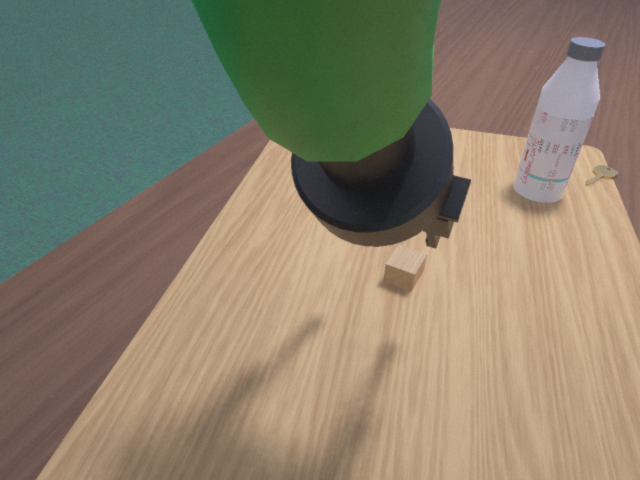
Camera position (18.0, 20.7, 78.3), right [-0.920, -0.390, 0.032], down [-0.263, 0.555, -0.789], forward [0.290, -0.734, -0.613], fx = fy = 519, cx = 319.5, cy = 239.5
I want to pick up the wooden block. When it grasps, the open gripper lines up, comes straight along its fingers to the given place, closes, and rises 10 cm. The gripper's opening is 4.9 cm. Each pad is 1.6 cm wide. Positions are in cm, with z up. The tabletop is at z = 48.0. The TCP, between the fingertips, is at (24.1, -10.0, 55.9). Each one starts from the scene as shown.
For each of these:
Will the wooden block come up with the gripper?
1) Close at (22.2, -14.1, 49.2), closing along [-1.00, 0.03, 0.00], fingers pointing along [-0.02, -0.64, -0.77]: No
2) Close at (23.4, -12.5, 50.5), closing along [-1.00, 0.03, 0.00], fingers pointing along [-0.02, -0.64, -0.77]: No
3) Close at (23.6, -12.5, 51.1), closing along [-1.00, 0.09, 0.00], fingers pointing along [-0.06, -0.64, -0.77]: No
